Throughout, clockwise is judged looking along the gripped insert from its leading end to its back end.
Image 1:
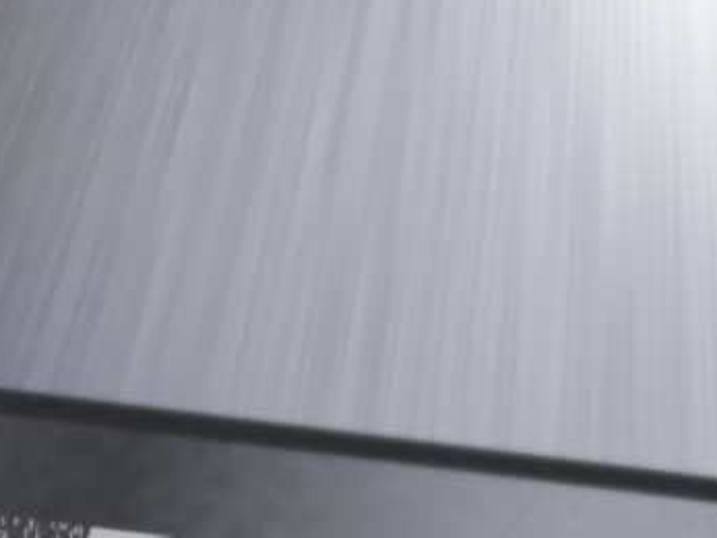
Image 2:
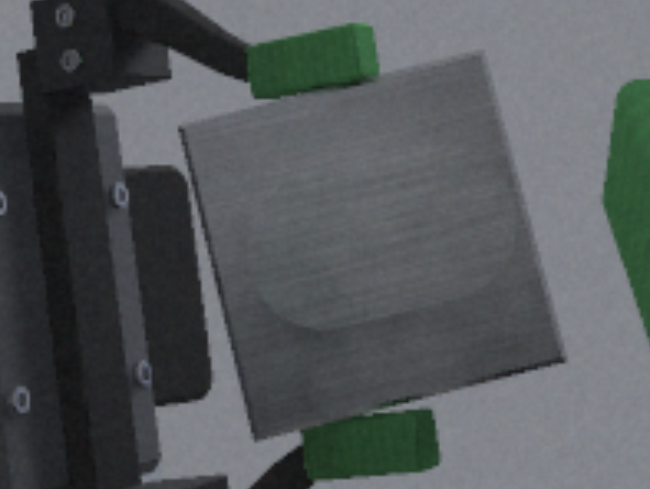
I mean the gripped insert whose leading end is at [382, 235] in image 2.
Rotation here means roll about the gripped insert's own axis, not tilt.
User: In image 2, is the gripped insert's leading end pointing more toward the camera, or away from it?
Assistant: toward

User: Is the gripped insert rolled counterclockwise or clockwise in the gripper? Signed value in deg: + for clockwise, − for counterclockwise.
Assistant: -6

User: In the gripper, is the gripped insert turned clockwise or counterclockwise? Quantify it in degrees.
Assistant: 6 degrees counterclockwise
